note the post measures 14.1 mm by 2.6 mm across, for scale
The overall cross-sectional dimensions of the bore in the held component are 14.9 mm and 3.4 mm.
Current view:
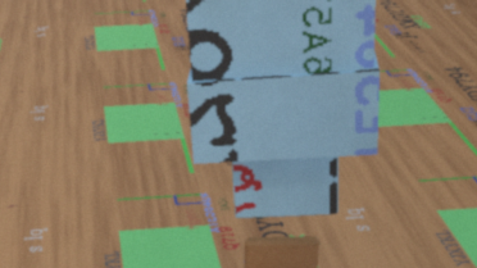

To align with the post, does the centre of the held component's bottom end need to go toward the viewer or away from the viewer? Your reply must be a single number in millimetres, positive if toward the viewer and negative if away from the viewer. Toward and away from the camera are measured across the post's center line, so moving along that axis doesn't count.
-2.0
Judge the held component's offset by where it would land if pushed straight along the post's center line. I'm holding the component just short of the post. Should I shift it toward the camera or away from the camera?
I should shift it away from the camera.
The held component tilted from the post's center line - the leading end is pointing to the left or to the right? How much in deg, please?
5° right
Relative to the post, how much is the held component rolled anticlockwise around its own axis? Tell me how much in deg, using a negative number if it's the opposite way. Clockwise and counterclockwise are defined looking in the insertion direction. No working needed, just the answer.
-7
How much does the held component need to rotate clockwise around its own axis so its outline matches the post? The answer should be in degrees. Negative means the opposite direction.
-7
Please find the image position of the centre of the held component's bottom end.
(286, 208)
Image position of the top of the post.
(282, 238)
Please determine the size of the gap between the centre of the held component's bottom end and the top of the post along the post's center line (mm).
7.6
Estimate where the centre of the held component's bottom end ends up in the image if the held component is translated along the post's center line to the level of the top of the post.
(283, 243)
